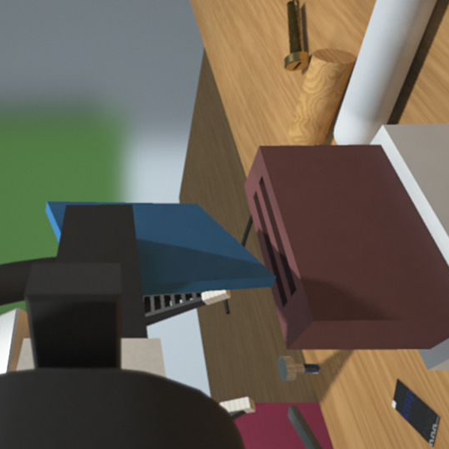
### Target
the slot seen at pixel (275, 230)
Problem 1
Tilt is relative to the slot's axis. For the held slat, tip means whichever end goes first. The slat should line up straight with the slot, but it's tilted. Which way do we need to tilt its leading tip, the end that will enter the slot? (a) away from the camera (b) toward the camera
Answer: b

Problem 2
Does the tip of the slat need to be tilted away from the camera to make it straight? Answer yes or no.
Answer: no

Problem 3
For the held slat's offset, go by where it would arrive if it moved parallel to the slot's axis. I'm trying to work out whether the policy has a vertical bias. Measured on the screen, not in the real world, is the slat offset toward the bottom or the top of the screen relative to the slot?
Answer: Bottom

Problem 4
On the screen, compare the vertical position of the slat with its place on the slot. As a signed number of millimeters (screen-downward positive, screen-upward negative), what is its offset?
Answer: +4 mm

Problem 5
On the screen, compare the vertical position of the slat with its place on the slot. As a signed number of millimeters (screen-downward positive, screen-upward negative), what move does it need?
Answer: -4 mm

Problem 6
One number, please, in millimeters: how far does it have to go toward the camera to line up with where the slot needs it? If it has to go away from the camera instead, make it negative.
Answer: -5 mm

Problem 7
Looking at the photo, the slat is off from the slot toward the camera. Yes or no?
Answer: Yes

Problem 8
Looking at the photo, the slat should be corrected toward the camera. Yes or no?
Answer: No

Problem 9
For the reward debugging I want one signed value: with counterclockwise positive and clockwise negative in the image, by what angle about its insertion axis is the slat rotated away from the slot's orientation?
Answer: 24°

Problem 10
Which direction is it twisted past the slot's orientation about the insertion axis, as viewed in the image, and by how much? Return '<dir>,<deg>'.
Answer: counterclockwise,24
